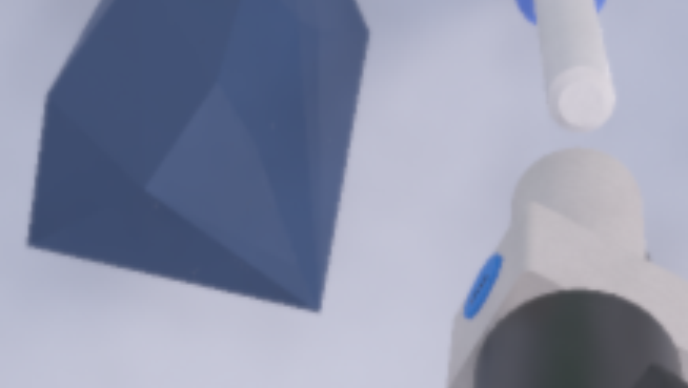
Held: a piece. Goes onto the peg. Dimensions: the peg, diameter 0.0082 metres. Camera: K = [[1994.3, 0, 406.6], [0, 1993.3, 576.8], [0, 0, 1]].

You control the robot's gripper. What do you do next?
Tilt the piece's tail end 3.3° to the right and 3.4° toward the viewer, pivoting on its leading end. Move the piece 0.0024 m to the right and 0.0024 m toward the viewer. Then guide it straight on.

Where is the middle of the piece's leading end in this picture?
(576, 207)

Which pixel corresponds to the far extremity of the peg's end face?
(584, 125)

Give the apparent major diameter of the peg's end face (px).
46 px

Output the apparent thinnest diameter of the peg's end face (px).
43 px

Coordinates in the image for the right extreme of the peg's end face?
(603, 99)

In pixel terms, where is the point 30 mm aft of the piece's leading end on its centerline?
(577, 339)

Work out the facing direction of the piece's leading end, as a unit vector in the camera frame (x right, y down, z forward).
[0.07, -0.57, 0.82]

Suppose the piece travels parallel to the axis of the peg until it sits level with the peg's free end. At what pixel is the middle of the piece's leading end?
(564, 126)

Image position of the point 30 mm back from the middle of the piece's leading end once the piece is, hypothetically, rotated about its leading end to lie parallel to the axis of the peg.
(592, 320)

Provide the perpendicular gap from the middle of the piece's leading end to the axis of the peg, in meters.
0.0034 m
